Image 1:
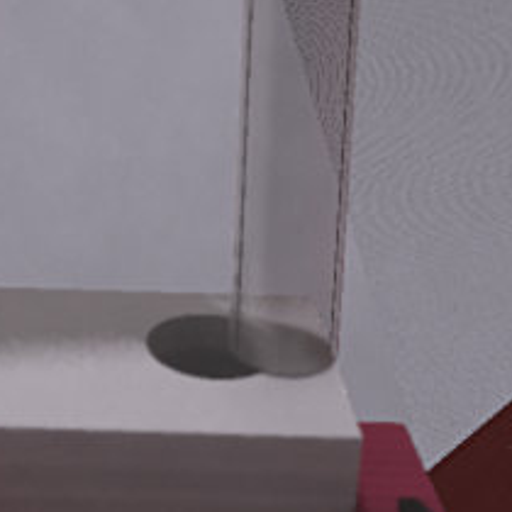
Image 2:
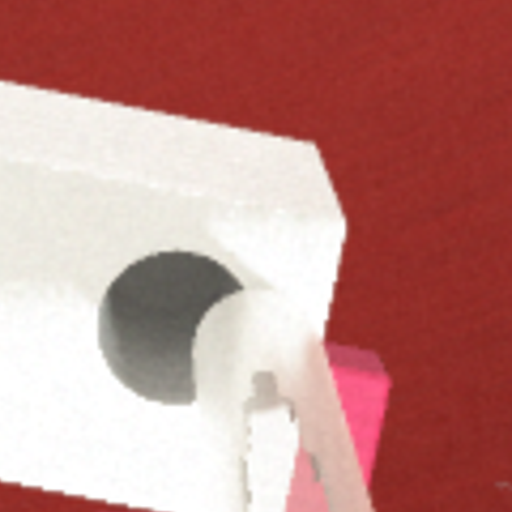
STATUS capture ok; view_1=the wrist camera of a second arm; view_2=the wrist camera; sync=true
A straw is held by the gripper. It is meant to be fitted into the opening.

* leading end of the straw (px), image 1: [283, 347]
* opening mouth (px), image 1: [211, 345]
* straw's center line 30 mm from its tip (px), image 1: [297, 65]
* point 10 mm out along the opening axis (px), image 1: [217, 257]
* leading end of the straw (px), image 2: [257, 353]
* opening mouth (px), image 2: [175, 328]
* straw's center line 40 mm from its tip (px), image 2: [285, 494]
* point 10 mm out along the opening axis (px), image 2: [179, 362]
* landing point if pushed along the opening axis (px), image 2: [257, 351]
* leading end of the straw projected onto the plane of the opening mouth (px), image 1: [282, 350]
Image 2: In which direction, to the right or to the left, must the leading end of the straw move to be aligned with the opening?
left
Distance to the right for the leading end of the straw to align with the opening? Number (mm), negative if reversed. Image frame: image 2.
-6.5
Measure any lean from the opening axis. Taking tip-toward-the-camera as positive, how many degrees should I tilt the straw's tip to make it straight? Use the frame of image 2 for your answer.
3 degrees
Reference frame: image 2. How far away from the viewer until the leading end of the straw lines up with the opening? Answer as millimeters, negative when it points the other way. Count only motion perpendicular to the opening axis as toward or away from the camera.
-3.0
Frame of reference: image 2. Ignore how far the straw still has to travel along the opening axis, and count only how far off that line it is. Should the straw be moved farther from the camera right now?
No
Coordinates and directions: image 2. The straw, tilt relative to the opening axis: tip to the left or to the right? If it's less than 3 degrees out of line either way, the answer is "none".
none
